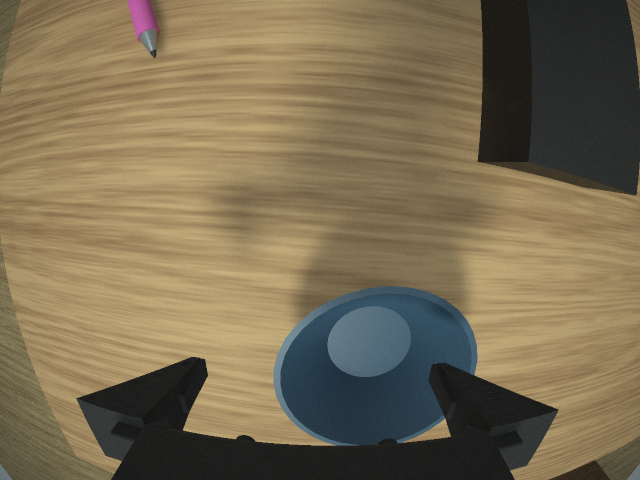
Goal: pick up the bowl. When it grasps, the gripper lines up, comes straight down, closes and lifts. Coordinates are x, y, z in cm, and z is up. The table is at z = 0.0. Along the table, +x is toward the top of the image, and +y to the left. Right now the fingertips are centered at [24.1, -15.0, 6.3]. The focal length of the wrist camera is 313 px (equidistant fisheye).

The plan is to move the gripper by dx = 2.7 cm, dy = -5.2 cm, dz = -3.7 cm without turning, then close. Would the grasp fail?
Yes
